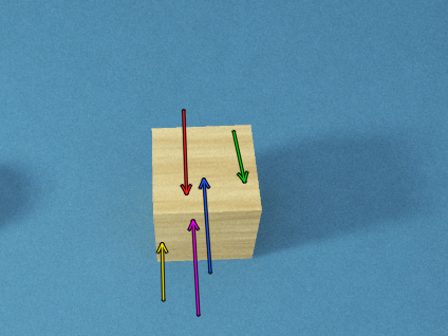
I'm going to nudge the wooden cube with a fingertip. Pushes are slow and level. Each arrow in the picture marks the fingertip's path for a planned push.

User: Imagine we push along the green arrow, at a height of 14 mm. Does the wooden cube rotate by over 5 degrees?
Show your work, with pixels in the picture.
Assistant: The push goes from (233, 131) to (244, 181).
In the picture, it goes mostly down.
The center of mass is at (203, 194). Projected to the push's height, it's at (202, 206).
The push's line passes right of the center of mass.
Pushing down, right of the center of mass, turns it clockwise.
Answer: Yes.
